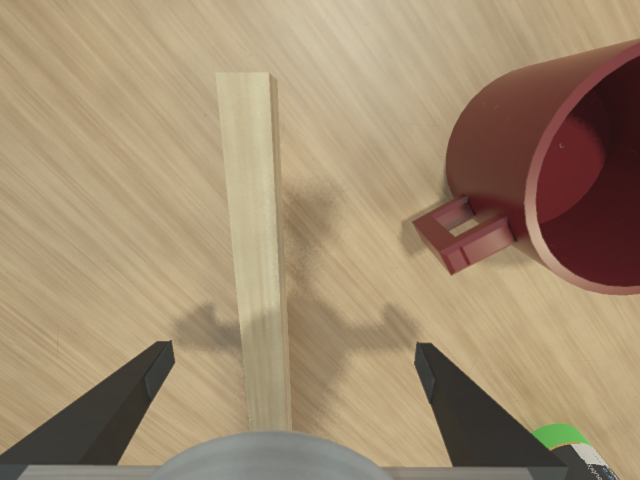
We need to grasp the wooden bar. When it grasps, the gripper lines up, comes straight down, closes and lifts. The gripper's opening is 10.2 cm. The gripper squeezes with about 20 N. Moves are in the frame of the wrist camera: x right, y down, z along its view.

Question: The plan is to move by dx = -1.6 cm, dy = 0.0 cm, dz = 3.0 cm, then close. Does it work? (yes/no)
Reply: no
